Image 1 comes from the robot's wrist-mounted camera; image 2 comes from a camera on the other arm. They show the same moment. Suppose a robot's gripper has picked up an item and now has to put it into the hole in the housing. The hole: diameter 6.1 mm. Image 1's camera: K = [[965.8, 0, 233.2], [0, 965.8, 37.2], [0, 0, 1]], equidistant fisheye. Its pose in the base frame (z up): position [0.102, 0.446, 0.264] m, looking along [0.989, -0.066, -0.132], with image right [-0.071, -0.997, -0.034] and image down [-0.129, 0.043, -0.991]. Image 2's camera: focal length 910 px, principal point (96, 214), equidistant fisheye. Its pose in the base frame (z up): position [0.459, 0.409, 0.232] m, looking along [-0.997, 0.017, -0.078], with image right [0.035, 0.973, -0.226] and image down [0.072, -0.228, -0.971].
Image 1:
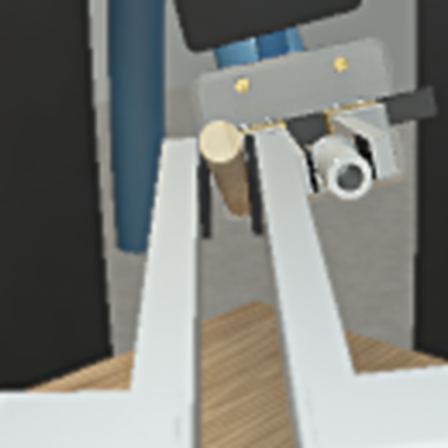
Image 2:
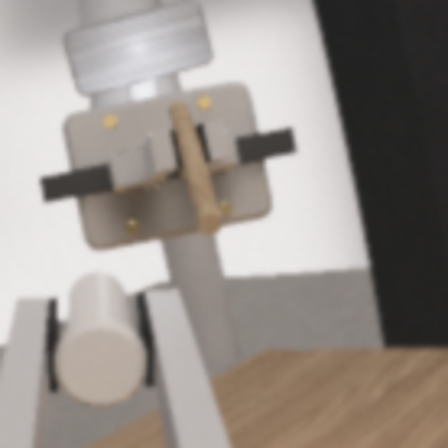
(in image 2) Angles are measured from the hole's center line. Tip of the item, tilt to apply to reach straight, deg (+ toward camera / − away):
17°
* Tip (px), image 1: (240, 202)
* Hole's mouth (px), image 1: (349, 177)
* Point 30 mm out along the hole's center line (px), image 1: (371, 198)
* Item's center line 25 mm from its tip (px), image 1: (233, 182)
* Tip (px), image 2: (210, 224)
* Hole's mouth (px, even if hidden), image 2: (97, 298)
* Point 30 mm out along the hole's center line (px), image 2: (94, 253)
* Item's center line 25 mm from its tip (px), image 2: (195, 169)
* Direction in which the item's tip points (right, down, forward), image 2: [0.03, 0.50, -0.87]
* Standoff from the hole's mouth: 30 mm
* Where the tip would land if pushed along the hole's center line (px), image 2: (233, 264)
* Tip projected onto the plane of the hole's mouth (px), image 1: (237, 180)
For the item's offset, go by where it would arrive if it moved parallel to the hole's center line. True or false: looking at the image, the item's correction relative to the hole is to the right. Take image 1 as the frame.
True
